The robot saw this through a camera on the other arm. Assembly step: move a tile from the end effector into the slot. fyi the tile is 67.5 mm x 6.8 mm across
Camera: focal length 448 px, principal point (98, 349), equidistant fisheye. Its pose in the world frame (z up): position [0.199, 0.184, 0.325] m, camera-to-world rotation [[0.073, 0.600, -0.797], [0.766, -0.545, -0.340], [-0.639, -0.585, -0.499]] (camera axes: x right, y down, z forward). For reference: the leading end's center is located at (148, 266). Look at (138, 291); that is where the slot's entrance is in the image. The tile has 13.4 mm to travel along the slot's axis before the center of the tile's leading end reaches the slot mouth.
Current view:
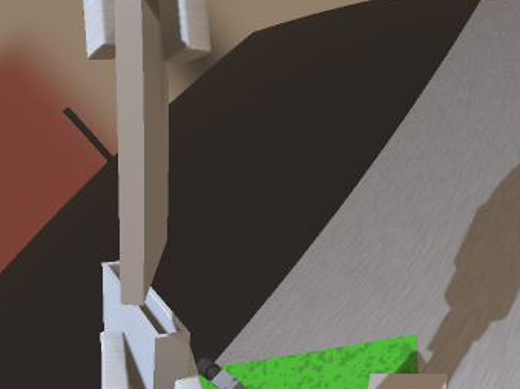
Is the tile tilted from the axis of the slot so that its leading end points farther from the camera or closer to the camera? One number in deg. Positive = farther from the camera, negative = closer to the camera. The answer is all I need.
0
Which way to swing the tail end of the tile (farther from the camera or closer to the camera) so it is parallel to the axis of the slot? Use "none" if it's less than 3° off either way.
none
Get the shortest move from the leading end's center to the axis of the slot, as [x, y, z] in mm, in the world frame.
[-8.2, -2.1, 0.5]
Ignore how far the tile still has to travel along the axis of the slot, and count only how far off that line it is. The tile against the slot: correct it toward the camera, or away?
away
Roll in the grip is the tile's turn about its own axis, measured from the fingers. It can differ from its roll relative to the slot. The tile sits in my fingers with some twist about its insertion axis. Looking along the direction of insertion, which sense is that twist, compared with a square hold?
Clockwise
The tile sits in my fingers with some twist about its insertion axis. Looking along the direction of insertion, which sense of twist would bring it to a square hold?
Counterclockwise
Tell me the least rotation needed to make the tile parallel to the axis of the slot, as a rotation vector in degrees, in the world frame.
[0, 0, 0]
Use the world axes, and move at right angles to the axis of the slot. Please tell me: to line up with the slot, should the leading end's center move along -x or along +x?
-x
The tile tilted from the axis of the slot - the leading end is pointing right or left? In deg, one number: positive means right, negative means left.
0
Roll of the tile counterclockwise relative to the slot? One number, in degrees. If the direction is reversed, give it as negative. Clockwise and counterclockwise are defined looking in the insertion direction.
-27
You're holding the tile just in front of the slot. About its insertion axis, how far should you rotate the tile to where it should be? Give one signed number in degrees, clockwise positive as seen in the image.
-27°
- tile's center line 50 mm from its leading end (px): (148, 125)
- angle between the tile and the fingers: 7°
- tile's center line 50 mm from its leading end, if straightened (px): (148, 125)
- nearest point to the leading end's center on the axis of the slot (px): (139, 259)
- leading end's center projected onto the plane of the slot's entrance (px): (147, 300)
